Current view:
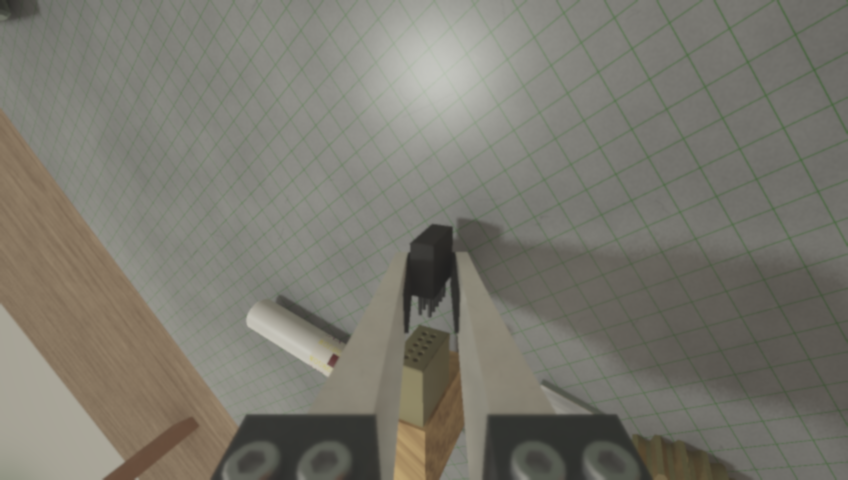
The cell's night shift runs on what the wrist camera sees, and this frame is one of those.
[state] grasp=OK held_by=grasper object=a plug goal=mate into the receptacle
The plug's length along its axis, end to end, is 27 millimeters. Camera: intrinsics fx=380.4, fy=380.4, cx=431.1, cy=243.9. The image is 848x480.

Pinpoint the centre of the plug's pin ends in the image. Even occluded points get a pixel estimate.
(432, 305)

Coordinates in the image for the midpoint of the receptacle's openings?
(420, 345)

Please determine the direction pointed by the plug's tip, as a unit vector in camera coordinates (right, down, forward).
[0.00, 0.92, 0.40]

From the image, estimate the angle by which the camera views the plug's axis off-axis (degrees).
57.6

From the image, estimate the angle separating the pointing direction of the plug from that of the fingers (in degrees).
90.0

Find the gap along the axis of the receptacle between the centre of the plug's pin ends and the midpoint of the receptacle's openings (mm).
11.4

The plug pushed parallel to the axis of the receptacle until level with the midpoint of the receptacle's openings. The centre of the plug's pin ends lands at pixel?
(432, 331)

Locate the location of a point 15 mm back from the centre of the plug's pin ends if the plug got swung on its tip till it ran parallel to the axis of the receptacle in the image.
(432, 267)

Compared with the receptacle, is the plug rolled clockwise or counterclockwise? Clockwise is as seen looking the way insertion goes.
Counterclockwise

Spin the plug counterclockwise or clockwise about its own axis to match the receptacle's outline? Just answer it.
Clockwise

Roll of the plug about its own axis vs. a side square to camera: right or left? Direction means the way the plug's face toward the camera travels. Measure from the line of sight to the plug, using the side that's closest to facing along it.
Left

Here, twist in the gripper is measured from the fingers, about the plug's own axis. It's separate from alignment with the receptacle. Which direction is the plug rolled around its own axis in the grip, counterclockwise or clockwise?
Clockwise

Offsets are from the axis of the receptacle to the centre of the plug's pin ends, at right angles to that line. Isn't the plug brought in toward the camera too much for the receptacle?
No
